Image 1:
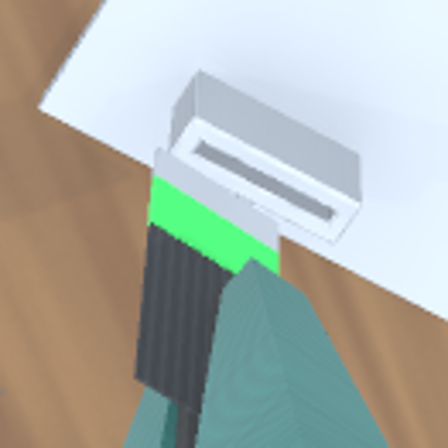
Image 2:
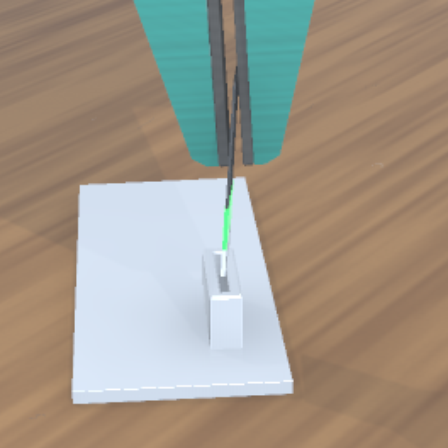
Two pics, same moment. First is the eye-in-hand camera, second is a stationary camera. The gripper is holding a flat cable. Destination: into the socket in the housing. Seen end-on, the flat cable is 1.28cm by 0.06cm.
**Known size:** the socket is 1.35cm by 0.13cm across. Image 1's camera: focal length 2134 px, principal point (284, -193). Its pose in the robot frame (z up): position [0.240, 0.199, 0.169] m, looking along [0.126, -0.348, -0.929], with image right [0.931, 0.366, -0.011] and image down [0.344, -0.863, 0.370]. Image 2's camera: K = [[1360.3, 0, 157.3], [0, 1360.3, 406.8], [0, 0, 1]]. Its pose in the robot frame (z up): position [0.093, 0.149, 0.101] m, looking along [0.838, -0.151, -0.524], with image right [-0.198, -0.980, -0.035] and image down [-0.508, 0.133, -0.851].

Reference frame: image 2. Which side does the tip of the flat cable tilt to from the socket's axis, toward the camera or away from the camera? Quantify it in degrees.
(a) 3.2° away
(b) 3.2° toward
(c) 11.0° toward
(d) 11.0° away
b
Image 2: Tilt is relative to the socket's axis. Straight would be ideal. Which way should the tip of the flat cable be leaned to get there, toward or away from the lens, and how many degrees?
Away from the lens, 3.2°
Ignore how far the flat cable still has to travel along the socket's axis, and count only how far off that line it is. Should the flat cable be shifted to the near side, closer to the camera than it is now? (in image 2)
No
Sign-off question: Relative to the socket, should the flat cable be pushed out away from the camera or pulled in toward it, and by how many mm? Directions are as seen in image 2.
Out away from the camera, 4.4 mm
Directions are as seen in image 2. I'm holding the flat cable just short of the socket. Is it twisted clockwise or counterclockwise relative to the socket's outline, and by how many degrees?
Clockwise, 7.7 degrees.
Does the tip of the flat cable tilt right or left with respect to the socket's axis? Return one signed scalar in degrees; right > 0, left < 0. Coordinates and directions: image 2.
-3.8
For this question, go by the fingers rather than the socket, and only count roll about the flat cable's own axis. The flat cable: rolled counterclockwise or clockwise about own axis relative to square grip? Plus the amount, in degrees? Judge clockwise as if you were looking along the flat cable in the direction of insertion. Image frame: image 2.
0.3° counterclockwise
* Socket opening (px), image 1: (265, 184)
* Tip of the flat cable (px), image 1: (217, 187)
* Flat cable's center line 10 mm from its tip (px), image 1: (213, 263)
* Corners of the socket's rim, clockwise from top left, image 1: (201, 143), (335, 213), (328, 224), (193, 154)
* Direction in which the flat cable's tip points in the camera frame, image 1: [0.00, -0.45, 0.89]
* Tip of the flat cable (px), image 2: (225, 259)
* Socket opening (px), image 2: (222, 271)
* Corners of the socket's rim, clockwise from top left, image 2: (214, 252), (223, 251), (230, 291), (221, 291)
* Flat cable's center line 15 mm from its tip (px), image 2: (231, 160)
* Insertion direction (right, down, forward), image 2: [0.03, 0.85, 0.52]
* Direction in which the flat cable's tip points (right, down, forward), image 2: [-0.03, 0.88, 0.48]
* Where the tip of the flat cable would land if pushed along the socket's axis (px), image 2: (225, 284)
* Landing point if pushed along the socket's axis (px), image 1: (219, 162)
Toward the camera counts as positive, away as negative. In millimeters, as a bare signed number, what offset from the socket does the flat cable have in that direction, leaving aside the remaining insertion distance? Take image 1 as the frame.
1.9
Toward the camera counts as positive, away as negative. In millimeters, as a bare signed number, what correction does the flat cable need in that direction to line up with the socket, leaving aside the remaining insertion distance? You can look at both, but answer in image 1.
-1.9
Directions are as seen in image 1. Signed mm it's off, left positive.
4.0 mm
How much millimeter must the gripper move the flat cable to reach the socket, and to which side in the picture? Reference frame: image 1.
4.0 mm to the right
